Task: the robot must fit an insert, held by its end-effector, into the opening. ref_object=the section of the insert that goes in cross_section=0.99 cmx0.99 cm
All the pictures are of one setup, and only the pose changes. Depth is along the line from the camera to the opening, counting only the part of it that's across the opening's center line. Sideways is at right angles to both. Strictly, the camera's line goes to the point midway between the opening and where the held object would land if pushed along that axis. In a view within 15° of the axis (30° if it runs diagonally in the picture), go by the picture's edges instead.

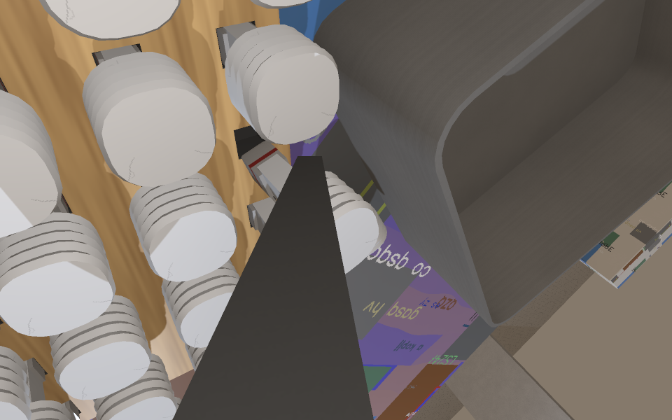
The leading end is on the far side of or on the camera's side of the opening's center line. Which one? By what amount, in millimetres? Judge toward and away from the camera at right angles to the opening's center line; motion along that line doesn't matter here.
0 mm
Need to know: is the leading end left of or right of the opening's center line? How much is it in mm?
left, 2 mm
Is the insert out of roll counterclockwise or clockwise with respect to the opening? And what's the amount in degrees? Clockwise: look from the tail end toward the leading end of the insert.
counterclockwise, 16 degrees
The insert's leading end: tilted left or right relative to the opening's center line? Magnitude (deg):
left, 4 degrees
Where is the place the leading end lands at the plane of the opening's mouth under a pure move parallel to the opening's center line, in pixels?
(247, 145)

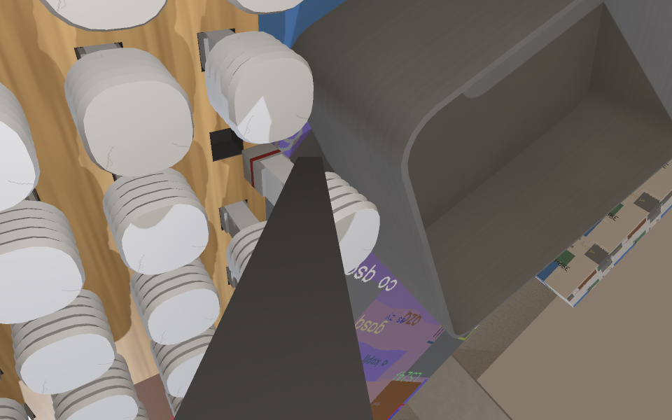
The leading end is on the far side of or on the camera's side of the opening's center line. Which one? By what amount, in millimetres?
camera's side, 1 mm
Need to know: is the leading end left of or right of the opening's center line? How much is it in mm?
right, 4 mm
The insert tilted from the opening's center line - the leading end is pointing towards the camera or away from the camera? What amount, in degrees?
towards, 3 degrees
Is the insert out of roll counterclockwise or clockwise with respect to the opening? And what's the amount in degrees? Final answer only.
counterclockwise, 1 degree
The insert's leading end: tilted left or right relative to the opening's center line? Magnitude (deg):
left, 4 degrees
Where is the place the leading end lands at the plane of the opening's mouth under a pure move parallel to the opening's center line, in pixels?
(234, 134)

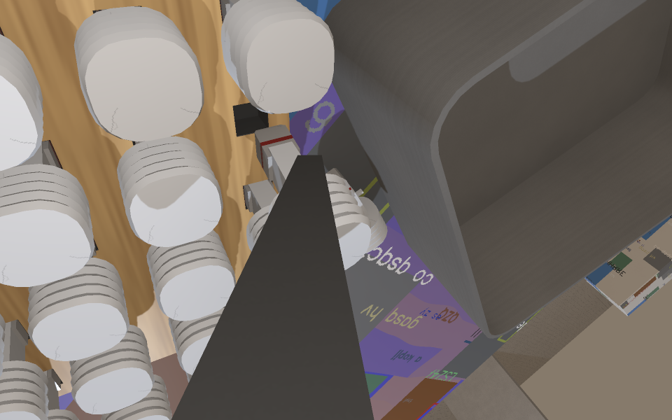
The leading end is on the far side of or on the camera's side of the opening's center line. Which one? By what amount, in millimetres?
far side, 2 mm
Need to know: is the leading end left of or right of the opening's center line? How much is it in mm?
right, 1 mm
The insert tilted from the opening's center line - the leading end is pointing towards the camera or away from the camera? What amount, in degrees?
towards, 8 degrees
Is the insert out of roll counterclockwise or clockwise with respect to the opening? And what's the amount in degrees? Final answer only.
counterclockwise, 2 degrees
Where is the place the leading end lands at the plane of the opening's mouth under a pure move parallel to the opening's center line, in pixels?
(256, 120)

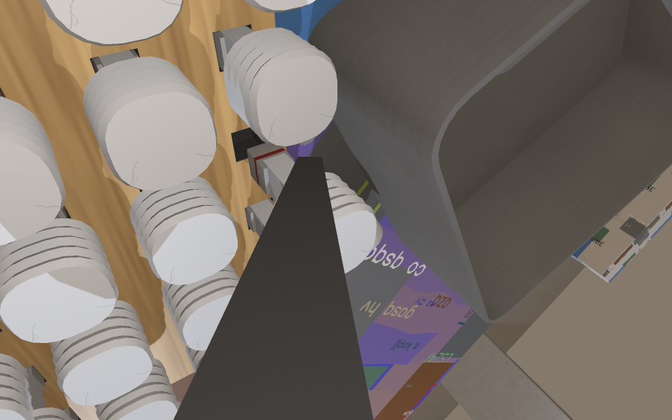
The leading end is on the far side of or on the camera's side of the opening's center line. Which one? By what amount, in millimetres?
0 mm
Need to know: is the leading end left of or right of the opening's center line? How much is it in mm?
0 mm
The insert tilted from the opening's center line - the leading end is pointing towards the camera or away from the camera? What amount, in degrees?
0 degrees
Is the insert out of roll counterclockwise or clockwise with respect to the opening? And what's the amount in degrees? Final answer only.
0 degrees
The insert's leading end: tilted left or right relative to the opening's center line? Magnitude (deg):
0 degrees
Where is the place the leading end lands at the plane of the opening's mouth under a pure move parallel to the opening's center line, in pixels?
(249, 142)

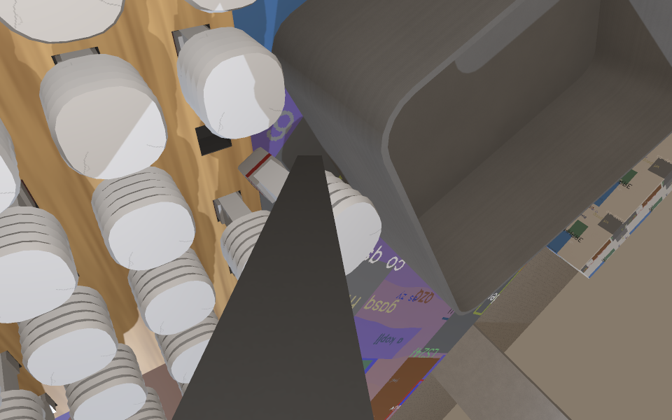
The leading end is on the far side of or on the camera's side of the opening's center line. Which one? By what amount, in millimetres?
far side, 2 mm
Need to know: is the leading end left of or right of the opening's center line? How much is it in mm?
right, 4 mm
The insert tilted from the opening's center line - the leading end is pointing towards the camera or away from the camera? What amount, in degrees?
away, 1 degree
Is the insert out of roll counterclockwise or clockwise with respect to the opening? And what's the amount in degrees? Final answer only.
counterclockwise, 25 degrees
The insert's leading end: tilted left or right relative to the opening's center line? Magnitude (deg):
left, 7 degrees
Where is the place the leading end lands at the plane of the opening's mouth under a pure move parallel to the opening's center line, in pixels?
(227, 133)

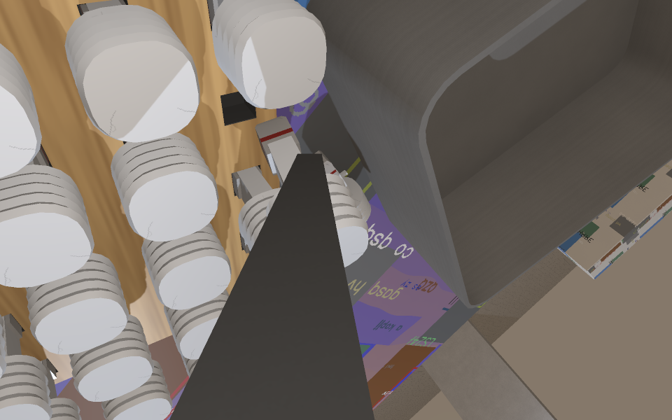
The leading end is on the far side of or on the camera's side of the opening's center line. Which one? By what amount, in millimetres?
far side, 2 mm
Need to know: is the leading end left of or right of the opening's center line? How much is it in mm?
right, 4 mm
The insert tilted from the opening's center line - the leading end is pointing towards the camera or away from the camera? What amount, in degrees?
towards, 5 degrees
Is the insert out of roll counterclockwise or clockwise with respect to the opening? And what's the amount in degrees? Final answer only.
counterclockwise, 12 degrees
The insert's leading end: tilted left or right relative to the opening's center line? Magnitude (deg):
right, 10 degrees
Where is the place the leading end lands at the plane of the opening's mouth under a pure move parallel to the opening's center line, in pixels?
(251, 103)

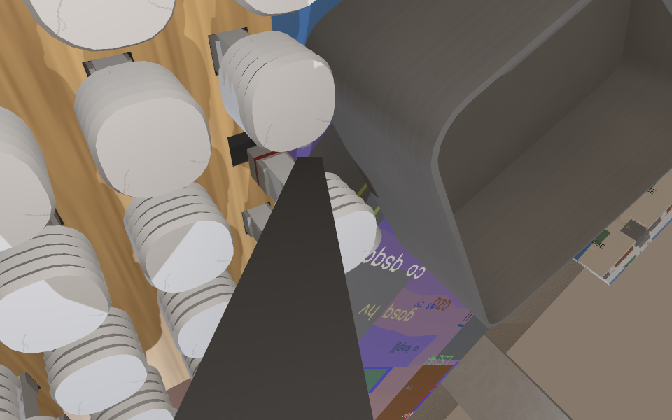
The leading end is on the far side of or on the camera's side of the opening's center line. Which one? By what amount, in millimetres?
far side, 1 mm
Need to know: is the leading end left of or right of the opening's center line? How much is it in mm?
right, 2 mm
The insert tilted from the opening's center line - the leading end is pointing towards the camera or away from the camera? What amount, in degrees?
0 degrees
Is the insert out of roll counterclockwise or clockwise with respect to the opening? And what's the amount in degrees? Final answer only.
0 degrees
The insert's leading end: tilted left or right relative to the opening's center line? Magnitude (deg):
0 degrees
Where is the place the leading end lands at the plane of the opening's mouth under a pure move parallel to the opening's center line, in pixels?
(252, 145)

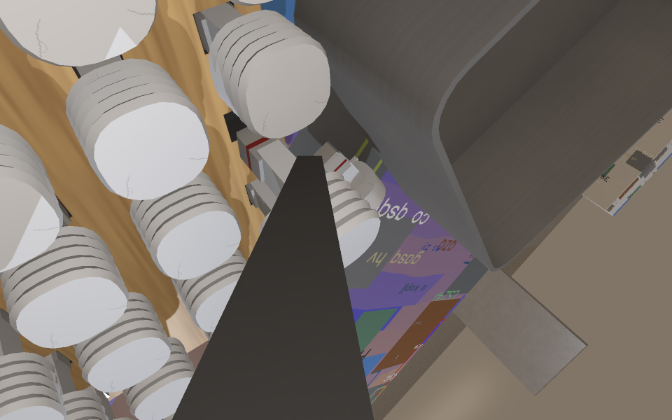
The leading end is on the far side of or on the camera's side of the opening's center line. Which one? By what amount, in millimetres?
camera's side, 4 mm
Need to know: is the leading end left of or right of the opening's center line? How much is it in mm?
left, 1 mm
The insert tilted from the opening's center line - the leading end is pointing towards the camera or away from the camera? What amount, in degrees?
towards, 10 degrees
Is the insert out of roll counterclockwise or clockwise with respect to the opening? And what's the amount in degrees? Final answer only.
clockwise, 1 degree
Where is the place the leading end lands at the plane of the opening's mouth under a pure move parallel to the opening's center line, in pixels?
(233, 118)
